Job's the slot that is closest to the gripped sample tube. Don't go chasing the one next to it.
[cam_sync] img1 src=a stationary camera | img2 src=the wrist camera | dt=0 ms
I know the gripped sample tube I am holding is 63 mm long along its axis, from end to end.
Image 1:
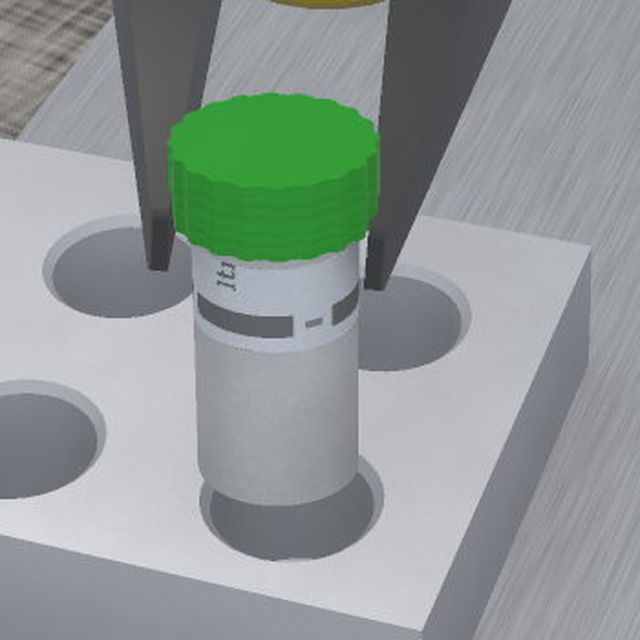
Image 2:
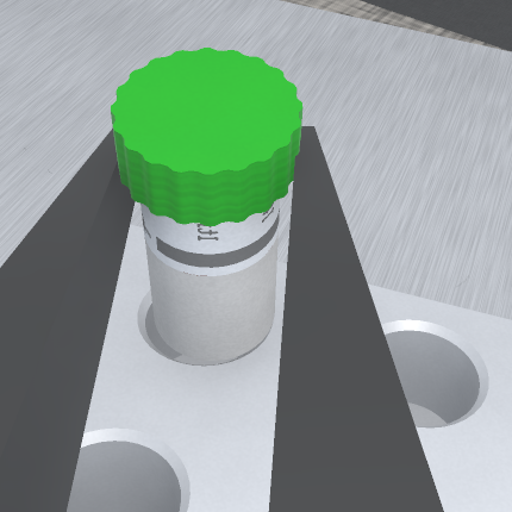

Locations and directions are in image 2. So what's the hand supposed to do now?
Tilt the gripped sample tube's tail end 9° away from the camera, pivoting on its lower end. Shift the gripped sample tube 2 mm left and 4 mm away from the camera. Then push it straight in.

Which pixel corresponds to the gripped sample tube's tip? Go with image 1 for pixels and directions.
(278, 465)

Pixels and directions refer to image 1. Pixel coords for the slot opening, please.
(291, 497)

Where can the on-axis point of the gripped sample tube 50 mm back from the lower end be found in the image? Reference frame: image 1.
(274, 211)

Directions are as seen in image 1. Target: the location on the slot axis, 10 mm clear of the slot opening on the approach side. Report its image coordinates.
(289, 454)

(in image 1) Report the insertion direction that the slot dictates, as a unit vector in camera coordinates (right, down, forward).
[0.06, 0.80, 0.59]

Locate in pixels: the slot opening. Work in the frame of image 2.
(206, 314)

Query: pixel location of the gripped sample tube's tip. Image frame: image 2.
(214, 312)

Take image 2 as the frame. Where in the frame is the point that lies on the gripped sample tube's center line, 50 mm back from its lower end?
(209, 158)

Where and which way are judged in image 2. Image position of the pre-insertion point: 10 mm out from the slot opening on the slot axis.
(206, 283)

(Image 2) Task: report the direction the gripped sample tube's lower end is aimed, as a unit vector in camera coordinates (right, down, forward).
[-0.07, 0.70, 0.71]

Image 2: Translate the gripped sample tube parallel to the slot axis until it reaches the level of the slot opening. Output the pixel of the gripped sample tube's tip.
(214, 325)

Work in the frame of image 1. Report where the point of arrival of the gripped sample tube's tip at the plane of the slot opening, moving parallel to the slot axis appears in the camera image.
(279, 484)
